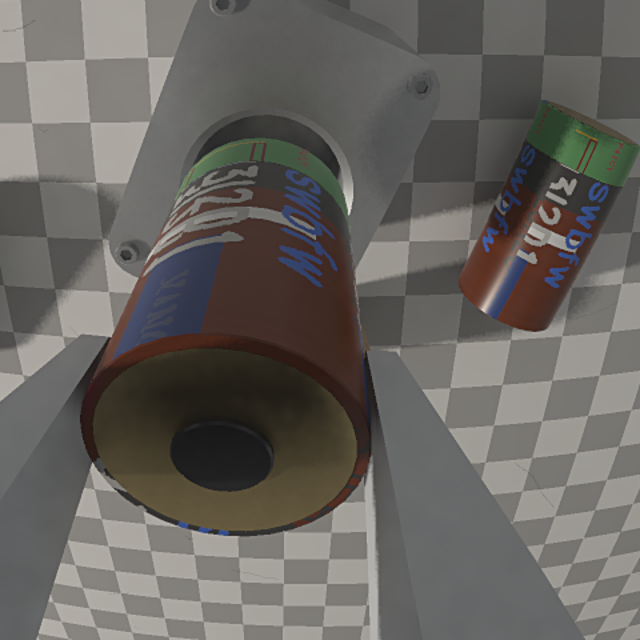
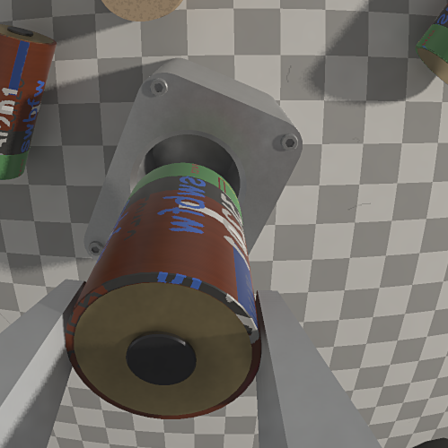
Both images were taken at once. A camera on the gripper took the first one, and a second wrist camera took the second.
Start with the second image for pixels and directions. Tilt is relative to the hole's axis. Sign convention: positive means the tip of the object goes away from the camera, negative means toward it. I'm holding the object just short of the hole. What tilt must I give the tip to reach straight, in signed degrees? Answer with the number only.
-2.5
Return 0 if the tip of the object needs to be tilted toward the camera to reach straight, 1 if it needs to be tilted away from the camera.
0
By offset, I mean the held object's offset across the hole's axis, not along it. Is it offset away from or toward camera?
Away
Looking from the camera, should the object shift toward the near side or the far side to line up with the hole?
Near side
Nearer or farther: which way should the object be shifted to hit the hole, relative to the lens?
Nearer
